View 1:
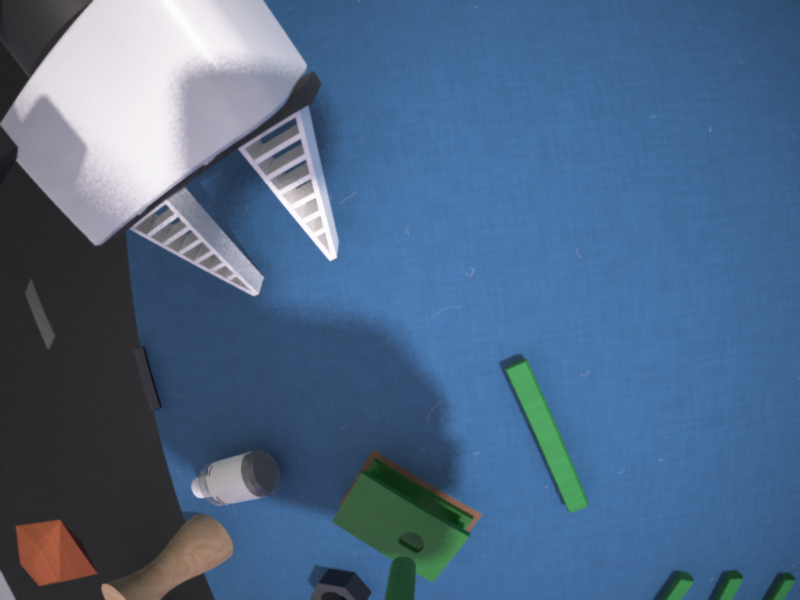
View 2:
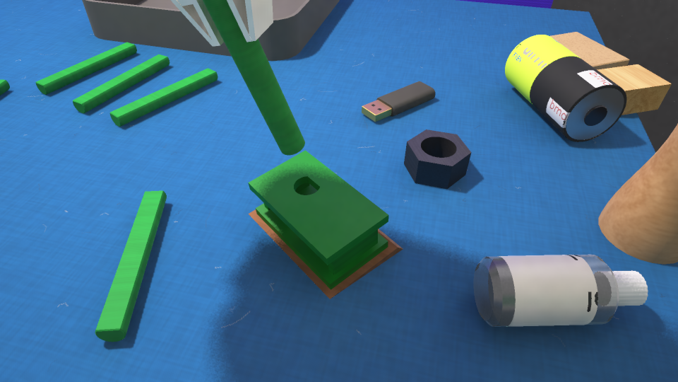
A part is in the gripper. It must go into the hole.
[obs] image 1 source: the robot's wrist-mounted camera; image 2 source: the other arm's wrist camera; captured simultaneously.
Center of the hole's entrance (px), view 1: [411, 543]
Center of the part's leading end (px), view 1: [403, 566]
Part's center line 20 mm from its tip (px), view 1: [400, 593]
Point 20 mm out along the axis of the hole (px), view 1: [399, 569]
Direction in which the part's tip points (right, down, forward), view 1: [0.06, 0.12, 0.99]
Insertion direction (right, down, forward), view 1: [0.25, 0.00, 0.97]
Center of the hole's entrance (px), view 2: [307, 185]
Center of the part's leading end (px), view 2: [293, 146]
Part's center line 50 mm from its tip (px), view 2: [231, 19]
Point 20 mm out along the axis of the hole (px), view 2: [300, 146]
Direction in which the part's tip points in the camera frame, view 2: [0.29, 0.65, 0.71]
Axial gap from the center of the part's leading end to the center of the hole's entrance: 21.2 mm
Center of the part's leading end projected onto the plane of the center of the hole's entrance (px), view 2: [300, 188]
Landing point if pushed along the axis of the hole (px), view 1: [415, 539]
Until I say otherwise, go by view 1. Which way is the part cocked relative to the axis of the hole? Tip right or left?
Left
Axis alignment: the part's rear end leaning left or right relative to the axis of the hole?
Right
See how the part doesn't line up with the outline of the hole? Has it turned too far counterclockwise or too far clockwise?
counterclockwise
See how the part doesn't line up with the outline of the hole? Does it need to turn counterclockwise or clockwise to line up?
clockwise
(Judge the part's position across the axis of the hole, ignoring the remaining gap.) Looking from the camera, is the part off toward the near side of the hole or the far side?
Near side
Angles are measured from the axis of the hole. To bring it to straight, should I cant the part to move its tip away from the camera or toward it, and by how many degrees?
Tip toward the camera, 10.3°
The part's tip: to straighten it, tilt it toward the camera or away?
Toward, by 10.3°.
